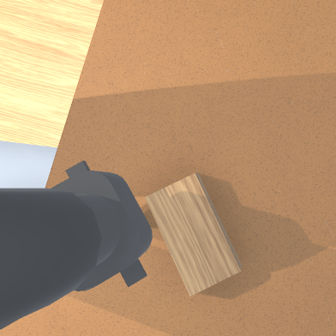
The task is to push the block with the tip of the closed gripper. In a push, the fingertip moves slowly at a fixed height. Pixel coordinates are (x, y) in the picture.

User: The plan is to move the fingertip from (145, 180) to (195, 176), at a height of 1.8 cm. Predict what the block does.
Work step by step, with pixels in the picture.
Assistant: In the picture, it goes mostly right.
The center of mass is at (194, 231).
The push's line passes above the center of mass.
Pushing right, above the center of mass, turns it clockwise.
Answer: It slides, and turns clockwise by about 15° (seen from above).
